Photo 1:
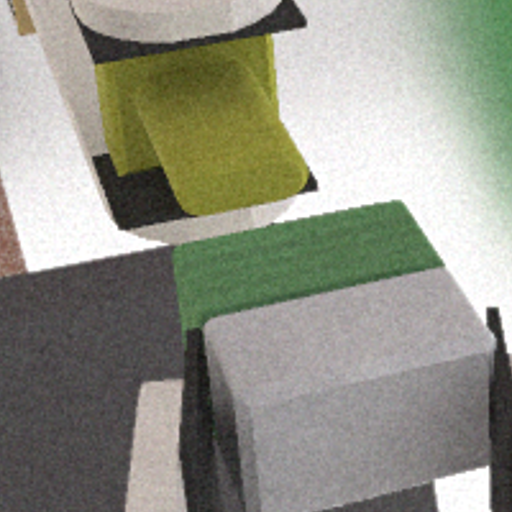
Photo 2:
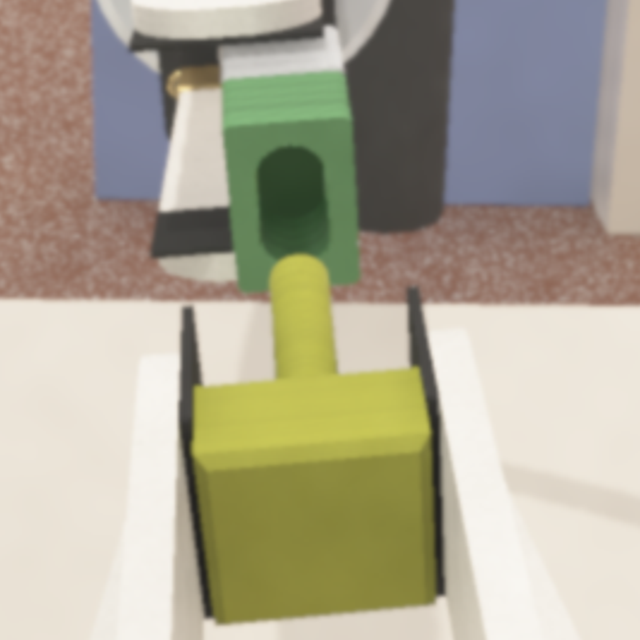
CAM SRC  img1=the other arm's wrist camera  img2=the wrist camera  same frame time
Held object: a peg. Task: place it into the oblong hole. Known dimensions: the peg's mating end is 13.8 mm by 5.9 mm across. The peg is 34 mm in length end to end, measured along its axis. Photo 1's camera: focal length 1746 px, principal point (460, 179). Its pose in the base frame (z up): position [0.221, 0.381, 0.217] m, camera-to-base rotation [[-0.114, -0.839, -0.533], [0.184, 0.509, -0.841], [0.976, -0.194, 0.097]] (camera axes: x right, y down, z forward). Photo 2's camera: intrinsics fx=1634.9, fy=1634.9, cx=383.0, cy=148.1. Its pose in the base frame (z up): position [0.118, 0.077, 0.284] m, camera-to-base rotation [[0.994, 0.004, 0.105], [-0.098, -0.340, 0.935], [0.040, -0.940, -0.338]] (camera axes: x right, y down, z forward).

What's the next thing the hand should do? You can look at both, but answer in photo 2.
It's lined up and straight, so push it straight in.
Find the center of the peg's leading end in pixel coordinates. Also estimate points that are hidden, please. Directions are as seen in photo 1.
(245, 187)
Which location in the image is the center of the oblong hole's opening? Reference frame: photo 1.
(296, 285)
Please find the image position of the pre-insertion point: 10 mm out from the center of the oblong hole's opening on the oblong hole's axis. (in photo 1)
(268, 232)
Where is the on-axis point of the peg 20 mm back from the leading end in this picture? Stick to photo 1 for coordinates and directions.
(201, 102)
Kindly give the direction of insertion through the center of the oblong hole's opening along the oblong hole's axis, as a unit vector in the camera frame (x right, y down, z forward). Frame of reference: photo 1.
[0.35, 0.47, -0.81]
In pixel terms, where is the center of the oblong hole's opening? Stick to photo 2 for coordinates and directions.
(293, 207)
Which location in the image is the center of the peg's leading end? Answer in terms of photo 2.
(301, 307)
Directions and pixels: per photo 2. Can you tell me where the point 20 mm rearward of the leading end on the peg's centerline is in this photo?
(311, 433)
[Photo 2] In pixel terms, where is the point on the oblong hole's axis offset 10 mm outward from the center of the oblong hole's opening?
(297, 256)
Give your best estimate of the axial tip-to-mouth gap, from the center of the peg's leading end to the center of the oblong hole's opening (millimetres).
19.3
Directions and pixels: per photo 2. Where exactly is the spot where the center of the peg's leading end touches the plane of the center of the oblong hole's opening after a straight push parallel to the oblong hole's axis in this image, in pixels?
(293, 207)
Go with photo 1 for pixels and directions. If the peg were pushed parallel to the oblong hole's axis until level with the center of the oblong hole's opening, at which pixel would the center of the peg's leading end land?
(296, 285)
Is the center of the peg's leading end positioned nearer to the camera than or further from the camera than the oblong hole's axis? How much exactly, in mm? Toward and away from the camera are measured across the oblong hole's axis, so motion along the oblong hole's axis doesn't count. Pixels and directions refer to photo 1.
0.0 mm
